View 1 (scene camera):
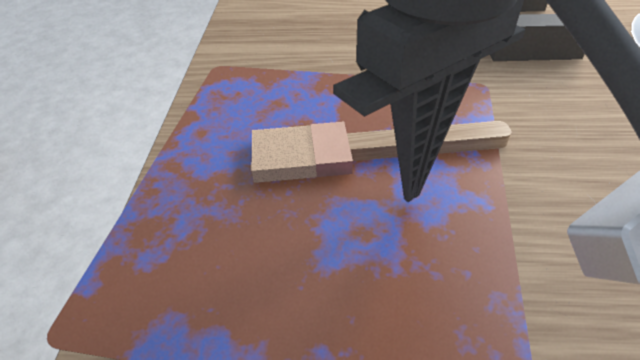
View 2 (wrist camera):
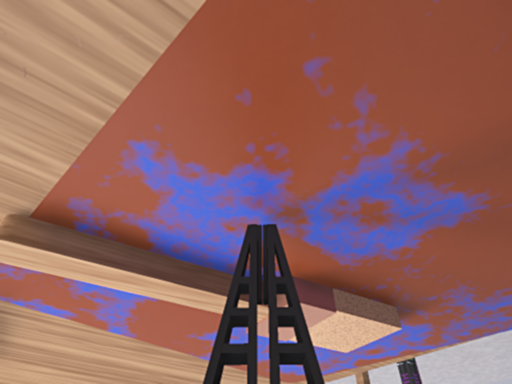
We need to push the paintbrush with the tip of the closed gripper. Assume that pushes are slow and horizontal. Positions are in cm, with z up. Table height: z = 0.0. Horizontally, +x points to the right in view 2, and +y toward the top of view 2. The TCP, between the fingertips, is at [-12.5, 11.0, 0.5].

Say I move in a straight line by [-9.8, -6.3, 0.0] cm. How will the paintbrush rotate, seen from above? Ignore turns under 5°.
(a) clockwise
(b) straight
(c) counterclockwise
c
